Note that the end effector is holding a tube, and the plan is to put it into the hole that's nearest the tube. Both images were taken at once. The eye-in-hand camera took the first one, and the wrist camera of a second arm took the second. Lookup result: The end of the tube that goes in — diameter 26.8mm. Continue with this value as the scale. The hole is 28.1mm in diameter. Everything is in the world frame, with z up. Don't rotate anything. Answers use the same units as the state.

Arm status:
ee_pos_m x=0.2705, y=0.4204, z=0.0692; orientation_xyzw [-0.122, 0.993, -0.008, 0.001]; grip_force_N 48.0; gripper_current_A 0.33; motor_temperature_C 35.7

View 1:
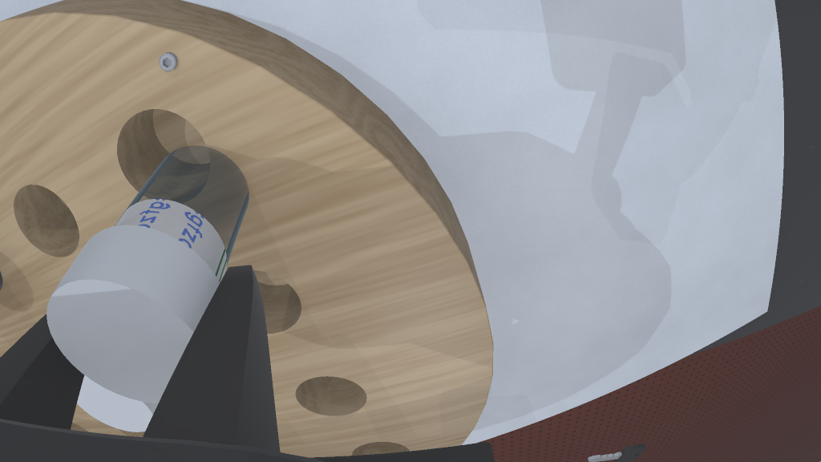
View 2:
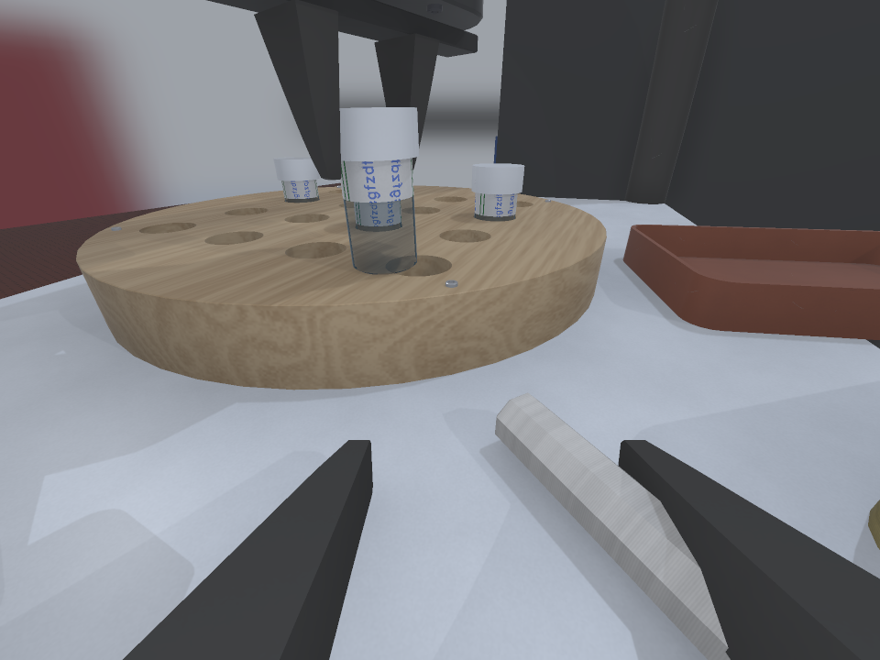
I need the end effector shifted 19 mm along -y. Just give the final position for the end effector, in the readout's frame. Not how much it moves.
x=0.2705, y=0.4014, z=0.0692
